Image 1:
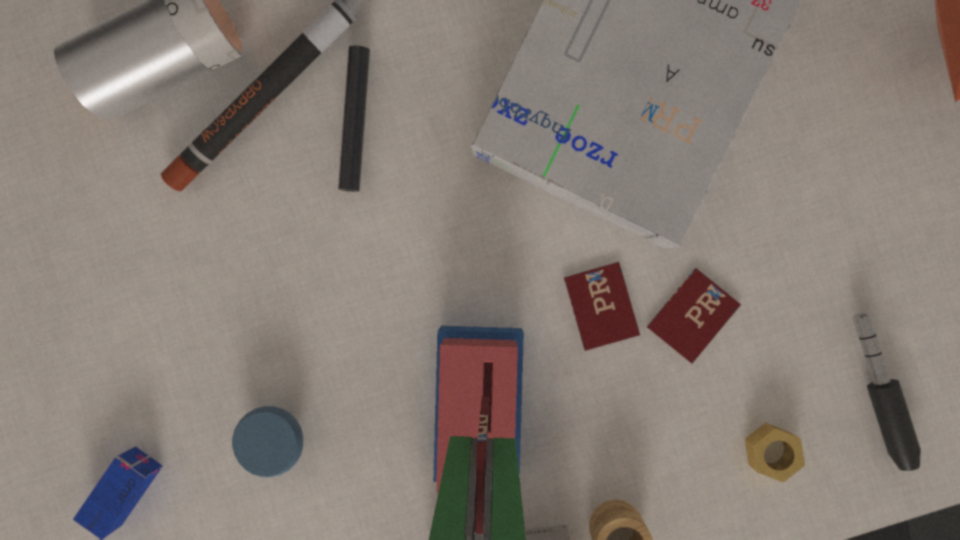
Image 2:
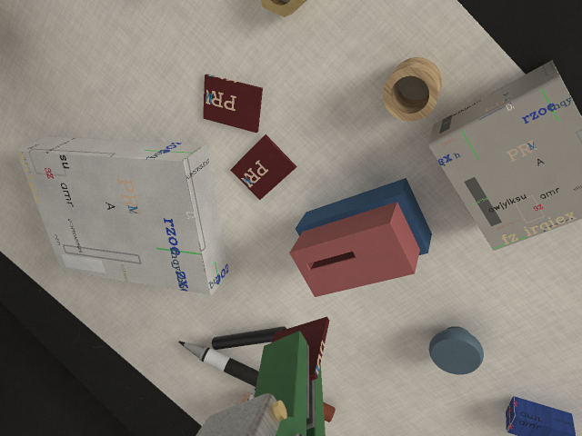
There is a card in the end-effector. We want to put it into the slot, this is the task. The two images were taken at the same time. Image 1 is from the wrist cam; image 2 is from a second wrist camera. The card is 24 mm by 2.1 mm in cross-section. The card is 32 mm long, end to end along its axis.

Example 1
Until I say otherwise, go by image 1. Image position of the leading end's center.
(484, 435)
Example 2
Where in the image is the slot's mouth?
(487, 396)
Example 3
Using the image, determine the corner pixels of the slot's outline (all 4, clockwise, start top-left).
(483, 362), (492, 362), (490, 431), (481, 431)
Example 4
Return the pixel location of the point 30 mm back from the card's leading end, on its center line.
(480, 485)
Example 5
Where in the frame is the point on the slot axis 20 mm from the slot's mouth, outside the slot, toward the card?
(486, 409)
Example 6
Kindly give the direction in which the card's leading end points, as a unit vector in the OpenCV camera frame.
[0.03, -0.17, 0.99]
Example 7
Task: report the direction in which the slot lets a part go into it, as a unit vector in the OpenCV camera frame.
[0.02, -0.02, 1.00]
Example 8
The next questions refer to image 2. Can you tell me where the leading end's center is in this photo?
(301, 326)
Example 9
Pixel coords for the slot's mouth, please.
(330, 261)
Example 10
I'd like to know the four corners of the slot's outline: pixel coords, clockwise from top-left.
(306, 264), (352, 251), (355, 257), (310, 269)
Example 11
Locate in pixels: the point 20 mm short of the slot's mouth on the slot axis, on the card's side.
(318, 285)
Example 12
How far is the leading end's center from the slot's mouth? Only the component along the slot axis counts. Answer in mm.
48.0 mm
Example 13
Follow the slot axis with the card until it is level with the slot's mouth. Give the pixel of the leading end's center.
(333, 260)
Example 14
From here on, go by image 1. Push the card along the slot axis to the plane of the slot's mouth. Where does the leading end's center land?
(486, 400)
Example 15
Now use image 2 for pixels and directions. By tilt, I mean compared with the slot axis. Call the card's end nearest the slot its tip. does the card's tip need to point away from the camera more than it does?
no
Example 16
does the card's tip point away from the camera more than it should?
yes
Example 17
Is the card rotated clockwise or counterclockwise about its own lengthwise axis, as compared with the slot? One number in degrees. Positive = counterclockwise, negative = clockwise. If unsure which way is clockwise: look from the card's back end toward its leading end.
-0.1
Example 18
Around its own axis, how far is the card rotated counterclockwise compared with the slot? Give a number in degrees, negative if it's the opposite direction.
-0.1
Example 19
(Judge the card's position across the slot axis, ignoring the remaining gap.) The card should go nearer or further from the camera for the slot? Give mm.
Further, 0.9 mm.
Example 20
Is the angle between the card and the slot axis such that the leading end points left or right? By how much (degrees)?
Left, 6.1°
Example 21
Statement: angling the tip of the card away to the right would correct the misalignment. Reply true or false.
true
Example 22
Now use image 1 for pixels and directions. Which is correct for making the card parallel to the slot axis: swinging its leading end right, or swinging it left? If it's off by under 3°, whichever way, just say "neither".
neither
